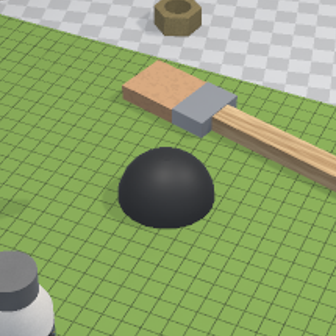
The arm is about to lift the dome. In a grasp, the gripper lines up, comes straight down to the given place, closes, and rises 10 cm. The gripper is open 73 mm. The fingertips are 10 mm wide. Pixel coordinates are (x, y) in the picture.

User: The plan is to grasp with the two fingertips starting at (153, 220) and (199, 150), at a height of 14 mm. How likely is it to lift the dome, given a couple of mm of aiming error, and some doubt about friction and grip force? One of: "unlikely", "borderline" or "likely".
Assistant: borderline
